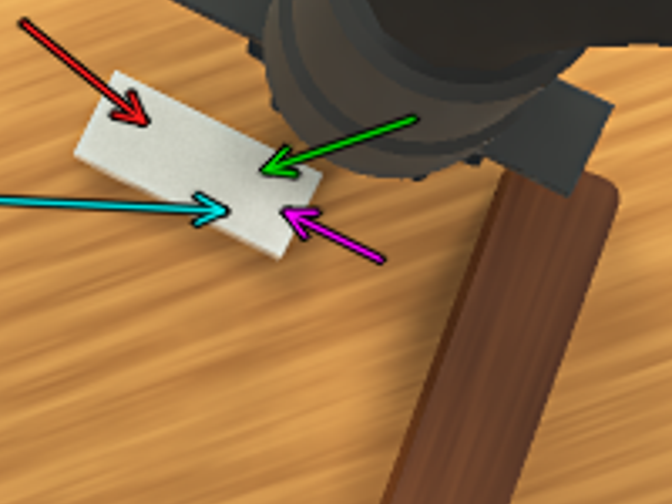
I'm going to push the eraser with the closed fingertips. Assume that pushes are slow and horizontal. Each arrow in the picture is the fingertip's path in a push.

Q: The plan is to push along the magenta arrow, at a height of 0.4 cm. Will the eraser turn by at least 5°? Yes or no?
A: No
